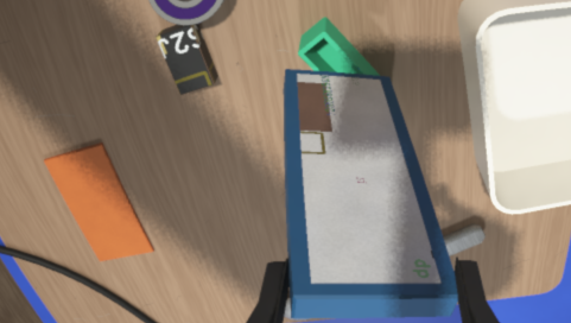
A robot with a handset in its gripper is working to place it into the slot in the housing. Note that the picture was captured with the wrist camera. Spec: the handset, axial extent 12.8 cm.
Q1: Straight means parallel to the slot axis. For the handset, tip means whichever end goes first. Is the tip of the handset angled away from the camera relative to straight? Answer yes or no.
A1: no

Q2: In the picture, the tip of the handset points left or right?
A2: left

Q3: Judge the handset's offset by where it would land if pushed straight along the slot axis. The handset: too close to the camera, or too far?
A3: Too close

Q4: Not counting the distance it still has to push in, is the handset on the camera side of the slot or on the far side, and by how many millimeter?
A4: On the camera side, 3.7 mm.

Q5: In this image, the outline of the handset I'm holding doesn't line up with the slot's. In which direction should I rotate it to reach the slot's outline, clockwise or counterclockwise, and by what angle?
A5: Clockwise, 42°.

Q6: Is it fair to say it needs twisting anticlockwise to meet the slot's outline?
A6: No

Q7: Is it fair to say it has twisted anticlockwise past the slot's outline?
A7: Yes

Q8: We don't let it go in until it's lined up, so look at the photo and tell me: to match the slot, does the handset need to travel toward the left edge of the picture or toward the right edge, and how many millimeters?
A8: Toward the right edge, 5.5 mm

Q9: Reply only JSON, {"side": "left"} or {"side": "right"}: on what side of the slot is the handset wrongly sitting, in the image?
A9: {"side": "left"}

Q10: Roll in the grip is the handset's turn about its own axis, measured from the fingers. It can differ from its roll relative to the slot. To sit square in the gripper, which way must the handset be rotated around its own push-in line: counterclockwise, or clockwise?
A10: It must be rotated counterclockwise, by 10 degrees.
